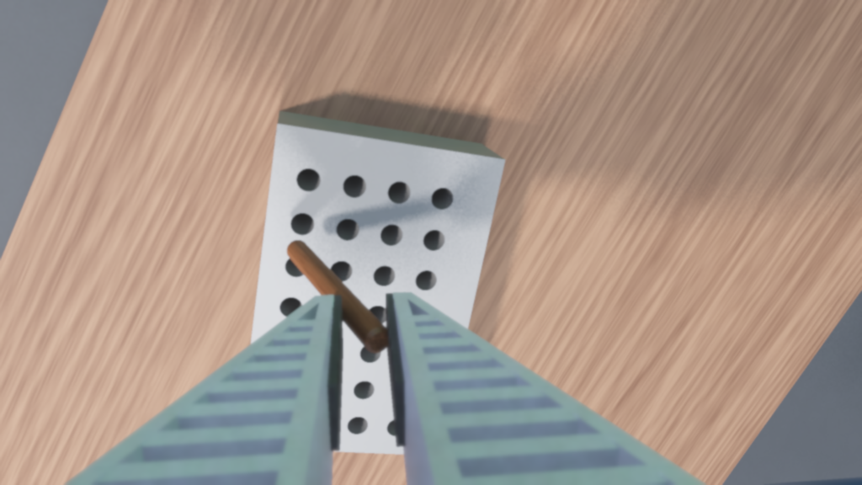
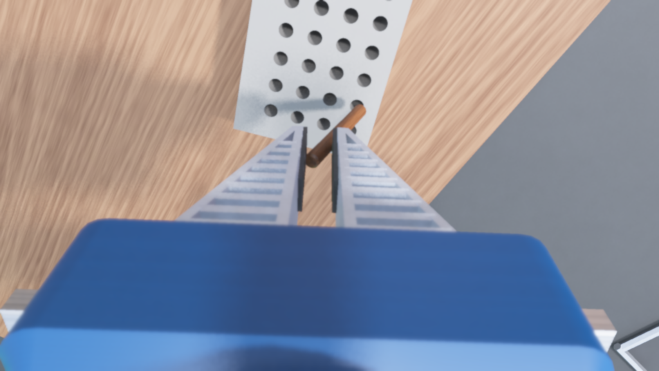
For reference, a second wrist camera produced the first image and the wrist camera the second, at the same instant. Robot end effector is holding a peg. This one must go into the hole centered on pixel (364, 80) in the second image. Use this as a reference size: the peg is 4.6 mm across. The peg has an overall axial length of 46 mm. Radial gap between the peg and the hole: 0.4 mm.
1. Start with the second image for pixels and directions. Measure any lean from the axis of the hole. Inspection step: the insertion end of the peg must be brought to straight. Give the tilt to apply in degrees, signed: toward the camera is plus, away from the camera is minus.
2°

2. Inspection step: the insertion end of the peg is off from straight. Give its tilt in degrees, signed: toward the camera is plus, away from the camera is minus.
-2°

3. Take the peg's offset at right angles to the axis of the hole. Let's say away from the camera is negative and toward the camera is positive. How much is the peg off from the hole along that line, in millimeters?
-8 mm

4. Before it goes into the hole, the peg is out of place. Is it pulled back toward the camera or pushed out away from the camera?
Pushed out

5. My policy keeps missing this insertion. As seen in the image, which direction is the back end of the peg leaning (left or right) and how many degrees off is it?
Left, 16 degrees

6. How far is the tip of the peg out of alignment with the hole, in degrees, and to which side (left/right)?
16 degrees, right
